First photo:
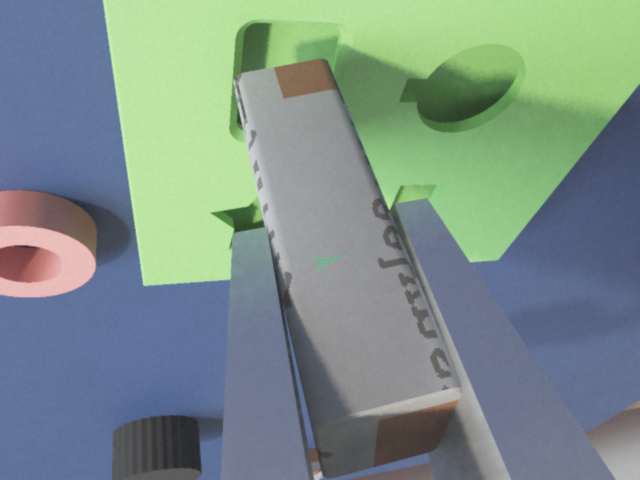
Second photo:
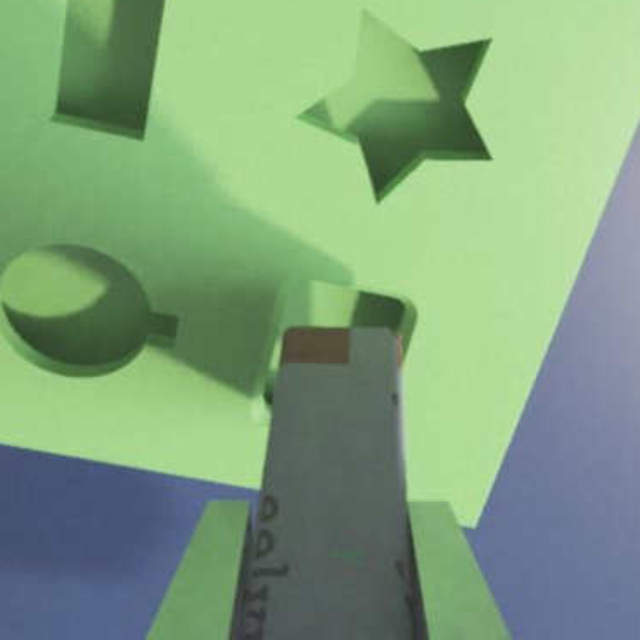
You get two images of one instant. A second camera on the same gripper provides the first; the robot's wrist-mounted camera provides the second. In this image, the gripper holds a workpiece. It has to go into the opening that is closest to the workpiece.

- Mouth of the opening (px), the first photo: [287, 88]
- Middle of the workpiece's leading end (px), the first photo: [287, 119]
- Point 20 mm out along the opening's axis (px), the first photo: [309, 179]
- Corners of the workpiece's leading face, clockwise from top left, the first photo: [231, 73], [328, 55], [333, 156], [252, 173]
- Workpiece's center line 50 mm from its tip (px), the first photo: [381, 428]
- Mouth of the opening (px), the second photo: [331, 363]
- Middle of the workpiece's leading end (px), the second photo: [341, 393]
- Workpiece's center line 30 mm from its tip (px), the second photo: [331, 592]
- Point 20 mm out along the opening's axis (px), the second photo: [332, 467]
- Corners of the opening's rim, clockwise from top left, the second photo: [292, 281], [410, 305], [368, 438], [258, 417]
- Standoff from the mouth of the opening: 6.9 mm
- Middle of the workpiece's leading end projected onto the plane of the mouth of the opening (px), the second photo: [340, 361]
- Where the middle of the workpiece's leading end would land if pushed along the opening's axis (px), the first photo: [280, 90]
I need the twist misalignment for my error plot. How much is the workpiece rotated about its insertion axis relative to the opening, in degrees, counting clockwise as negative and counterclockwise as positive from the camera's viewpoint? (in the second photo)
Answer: 13°
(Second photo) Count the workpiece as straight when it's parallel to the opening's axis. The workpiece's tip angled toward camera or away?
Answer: toward
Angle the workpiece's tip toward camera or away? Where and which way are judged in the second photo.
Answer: away
